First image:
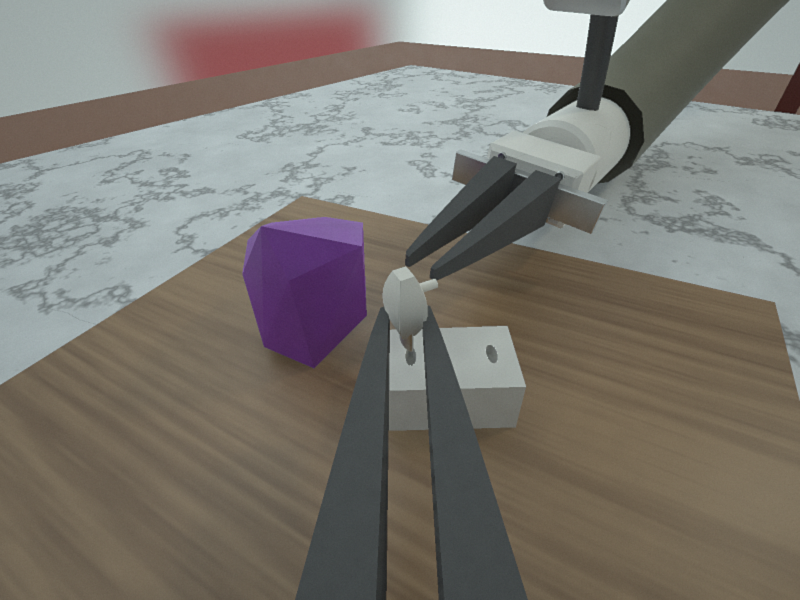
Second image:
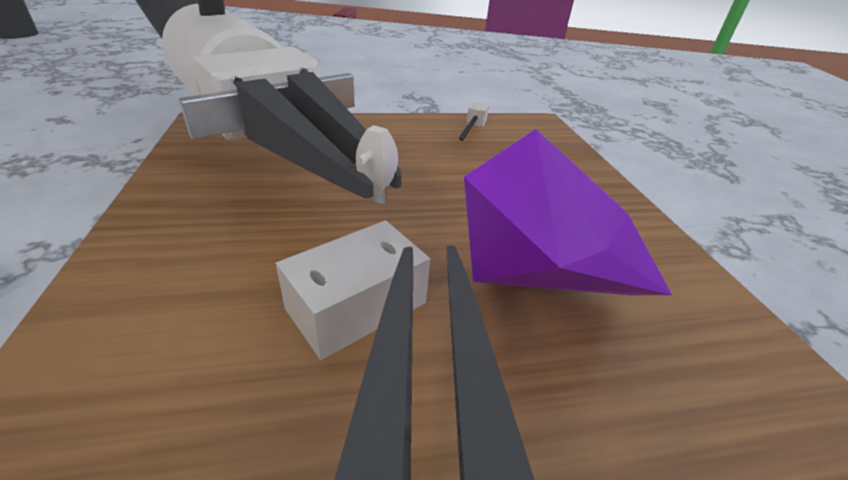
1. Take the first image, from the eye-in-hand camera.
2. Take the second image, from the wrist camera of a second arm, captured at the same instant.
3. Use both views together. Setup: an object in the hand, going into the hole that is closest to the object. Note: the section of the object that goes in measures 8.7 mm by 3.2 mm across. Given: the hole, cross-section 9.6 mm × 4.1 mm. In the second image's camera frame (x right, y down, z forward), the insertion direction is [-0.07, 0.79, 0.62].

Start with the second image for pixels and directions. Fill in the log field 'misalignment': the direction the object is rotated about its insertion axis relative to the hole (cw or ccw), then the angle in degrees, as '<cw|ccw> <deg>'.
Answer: ccw 25
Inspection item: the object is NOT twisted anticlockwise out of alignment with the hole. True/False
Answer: False
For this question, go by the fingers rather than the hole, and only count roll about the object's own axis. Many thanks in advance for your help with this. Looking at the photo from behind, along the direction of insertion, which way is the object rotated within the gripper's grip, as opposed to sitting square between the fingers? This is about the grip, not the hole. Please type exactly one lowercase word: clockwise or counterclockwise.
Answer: counterclockwise
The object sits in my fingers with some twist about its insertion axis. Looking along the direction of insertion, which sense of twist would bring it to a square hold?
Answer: Clockwise
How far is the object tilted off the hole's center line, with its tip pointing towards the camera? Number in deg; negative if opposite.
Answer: 0
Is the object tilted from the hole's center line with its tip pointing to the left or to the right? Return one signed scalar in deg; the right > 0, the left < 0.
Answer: 0
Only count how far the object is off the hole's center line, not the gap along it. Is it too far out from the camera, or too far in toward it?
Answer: Too far out from the camera, 8.7 mm.
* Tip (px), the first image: [406, 343]
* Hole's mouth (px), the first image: [410, 356]
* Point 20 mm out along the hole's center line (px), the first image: [409, 318]
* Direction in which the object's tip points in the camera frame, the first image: [0.04, 0.77, 0.64]
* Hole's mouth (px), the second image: [388, 247]
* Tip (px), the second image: [377, 200]
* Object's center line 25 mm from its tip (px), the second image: [377, 141]
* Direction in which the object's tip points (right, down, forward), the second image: [-0.07, 0.79, 0.62]
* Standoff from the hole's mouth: 17.1 mm
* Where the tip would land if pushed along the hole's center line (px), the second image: [377, 234]
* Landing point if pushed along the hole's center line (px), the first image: [408, 375]
